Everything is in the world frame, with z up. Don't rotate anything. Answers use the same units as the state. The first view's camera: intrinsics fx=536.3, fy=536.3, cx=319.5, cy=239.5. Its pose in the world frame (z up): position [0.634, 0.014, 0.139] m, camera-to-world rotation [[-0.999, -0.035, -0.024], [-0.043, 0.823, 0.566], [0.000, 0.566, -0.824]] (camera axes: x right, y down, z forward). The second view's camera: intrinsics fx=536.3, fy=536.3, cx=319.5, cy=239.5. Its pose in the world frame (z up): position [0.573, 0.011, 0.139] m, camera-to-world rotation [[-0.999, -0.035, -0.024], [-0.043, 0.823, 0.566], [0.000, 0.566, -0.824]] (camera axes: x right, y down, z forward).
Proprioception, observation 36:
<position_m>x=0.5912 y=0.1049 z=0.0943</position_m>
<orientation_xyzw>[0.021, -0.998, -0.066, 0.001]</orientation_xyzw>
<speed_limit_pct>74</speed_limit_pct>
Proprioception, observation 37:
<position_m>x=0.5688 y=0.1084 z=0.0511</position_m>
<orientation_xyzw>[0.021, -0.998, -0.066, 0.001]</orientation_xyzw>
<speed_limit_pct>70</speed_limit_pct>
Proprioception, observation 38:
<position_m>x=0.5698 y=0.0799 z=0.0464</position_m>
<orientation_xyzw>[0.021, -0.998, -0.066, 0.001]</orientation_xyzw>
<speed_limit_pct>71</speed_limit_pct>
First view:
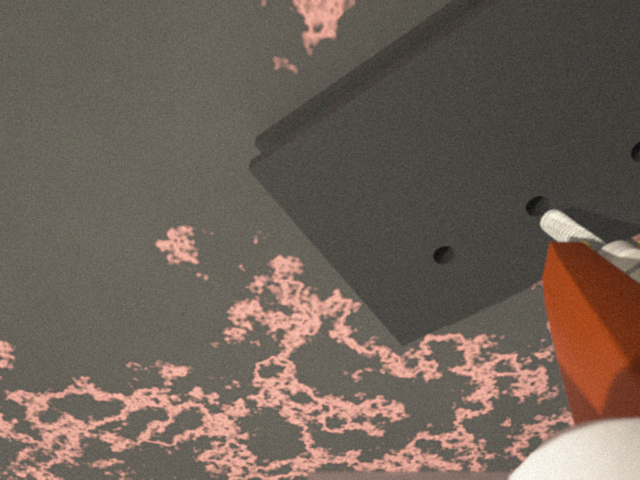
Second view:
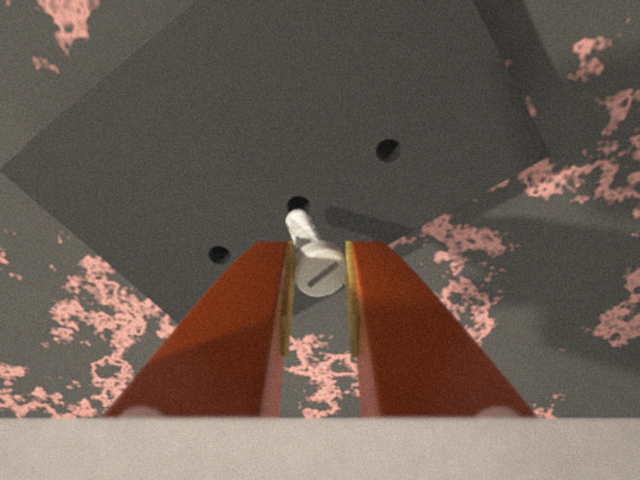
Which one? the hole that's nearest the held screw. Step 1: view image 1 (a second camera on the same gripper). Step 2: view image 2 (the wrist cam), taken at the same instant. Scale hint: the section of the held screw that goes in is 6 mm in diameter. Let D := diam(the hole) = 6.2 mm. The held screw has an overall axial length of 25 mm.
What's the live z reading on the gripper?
0.0464 m
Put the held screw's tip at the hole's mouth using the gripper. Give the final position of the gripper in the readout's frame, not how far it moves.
x=0.5698 y=0.0811 z=0.0380
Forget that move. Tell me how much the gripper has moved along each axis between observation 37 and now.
x=0.0010 y=-0.0285 z=-0.0047
